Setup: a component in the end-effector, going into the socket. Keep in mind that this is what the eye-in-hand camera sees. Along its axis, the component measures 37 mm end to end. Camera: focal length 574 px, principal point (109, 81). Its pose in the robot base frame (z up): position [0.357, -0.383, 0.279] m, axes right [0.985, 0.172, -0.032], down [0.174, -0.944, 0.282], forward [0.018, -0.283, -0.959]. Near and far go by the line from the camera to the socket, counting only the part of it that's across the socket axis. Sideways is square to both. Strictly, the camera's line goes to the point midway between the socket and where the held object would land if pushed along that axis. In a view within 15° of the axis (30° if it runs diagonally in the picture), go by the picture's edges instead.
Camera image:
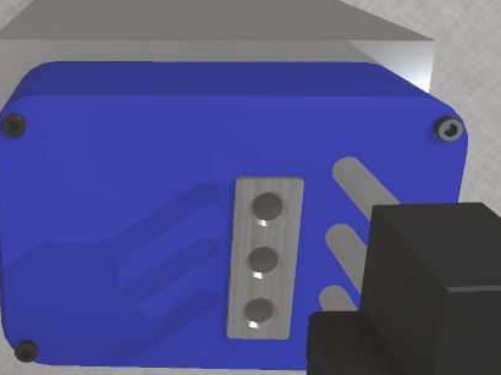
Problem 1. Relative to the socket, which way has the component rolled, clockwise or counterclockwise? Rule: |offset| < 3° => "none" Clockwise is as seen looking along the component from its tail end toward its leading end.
none
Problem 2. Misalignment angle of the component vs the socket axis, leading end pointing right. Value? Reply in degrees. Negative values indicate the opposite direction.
-2
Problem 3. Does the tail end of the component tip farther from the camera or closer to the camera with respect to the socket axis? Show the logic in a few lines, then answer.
Leading end at (339, 236)
20 mm back along its center line: (399, 321)
If it were straight, that would be at (392, 318)
The difference has a component of 5.5 px farther from the camera
At about 6.32 px/mm, that's 5.5 / 6.32 = 0.9 mm
Its tail end leans asin(0.9 / 20) = 3° that way, so its leading end points closer to the camera
Final answer: Farther
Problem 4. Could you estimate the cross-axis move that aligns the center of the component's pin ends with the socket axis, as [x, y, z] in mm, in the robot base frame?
[-4.6, -17.3, 0.0]
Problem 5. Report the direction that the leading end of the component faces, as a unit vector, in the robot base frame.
[-0.05, 0.02, -1.00]
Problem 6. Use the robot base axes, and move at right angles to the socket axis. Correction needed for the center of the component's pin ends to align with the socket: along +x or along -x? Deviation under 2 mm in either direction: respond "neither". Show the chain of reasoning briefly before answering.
Move right ≈ -14.2 mm, along [0.79, 0.61, 0.00]
Move farther from the camera ≈ 10.8 mm, along [0.61, -0.79, 0.00]
x: -14.2 × 0.79 + 10.8 × 0.61 = -4.6 mm
Final answer: -x
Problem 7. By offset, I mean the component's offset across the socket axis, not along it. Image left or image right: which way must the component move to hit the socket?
Image left
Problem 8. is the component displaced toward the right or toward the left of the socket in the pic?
toward the right
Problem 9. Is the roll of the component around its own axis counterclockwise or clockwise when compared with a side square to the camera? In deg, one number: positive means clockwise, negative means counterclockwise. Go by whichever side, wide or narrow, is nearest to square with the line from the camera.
35
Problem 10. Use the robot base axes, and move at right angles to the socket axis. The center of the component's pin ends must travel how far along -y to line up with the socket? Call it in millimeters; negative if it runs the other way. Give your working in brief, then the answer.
Move right ≈ -14.2 mm, along [0.79, 0.61, 0.00]
Move farther from the camera ≈ 10.8 mm, along [0.61, -0.79, 0.00]
y: -14.2 × 0.61 + 10.8 × -0.79 = -17.2 mm
Final answer: 17.2
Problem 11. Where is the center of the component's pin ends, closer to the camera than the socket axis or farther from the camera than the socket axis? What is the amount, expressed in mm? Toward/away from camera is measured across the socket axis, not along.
Closer, 10.8 mm
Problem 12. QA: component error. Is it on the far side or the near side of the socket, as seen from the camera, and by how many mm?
Near side, 10.8 mm
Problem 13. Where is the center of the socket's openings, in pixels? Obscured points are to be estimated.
(263, 262)
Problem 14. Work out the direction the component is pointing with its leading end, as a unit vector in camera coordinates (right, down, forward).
[-0.01, -0.31, 0.95]
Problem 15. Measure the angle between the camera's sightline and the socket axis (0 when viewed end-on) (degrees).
36°
